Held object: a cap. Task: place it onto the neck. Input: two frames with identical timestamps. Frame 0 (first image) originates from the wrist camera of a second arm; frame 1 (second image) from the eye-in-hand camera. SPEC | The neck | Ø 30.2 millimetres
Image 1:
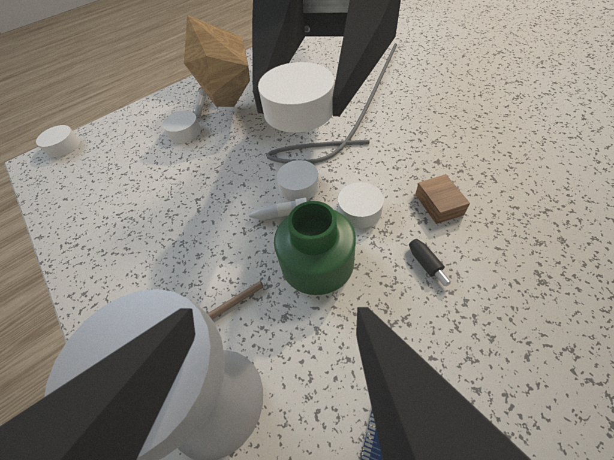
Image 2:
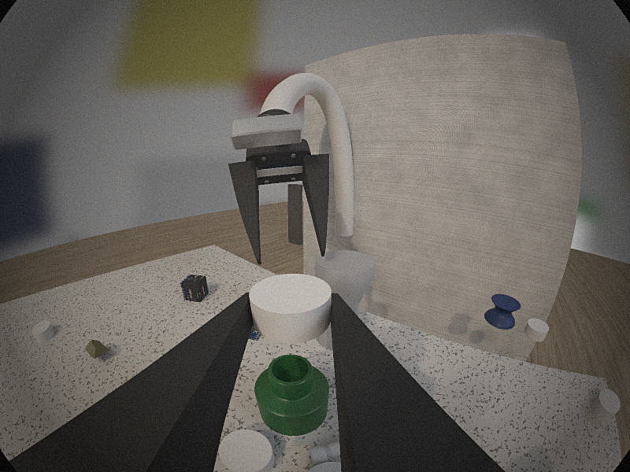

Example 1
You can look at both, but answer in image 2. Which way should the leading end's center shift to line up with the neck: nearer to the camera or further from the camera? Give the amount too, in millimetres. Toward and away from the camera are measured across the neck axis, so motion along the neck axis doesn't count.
23.3 mm further

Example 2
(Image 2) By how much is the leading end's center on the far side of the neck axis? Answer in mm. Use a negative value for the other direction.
-23.3
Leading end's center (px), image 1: x=299, y=110
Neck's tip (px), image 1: x=311, y=219
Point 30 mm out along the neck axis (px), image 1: x=307, y=185
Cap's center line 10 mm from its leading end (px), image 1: x=297, y=91
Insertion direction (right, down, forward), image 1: [0.09, 0.58, 0.81]
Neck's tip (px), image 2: x=290, y=368
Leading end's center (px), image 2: x=291, y=319
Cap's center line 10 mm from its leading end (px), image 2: x=290, y=300
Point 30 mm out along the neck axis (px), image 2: x=287, y=335
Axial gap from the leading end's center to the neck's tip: 59.2 mm
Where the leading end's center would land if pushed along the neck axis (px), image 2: x=296, y=395
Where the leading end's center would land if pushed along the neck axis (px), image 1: x=309, y=190
